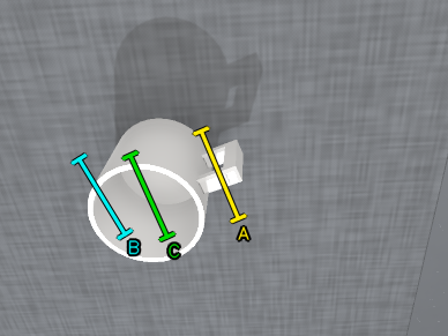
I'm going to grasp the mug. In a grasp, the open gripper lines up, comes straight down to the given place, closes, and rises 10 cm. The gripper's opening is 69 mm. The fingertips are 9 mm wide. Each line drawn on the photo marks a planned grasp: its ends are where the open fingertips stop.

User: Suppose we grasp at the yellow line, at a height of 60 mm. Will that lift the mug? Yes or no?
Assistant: Yes
